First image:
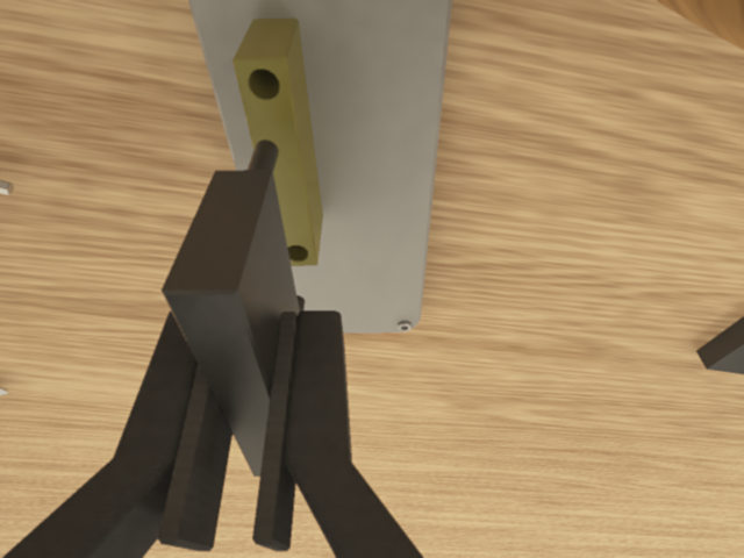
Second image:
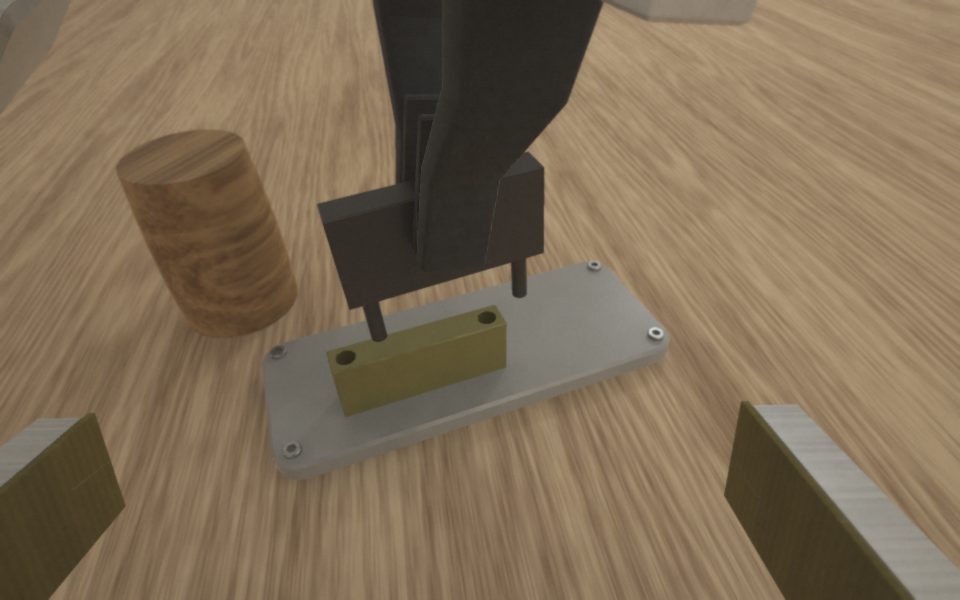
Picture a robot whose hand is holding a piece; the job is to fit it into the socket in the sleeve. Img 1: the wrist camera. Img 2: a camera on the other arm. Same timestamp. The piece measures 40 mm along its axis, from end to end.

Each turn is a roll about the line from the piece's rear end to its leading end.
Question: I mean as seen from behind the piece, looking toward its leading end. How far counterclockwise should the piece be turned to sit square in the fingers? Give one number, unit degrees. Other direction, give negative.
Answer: -1
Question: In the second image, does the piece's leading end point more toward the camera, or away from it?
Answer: away
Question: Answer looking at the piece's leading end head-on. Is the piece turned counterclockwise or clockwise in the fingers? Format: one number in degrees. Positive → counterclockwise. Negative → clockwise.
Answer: -1
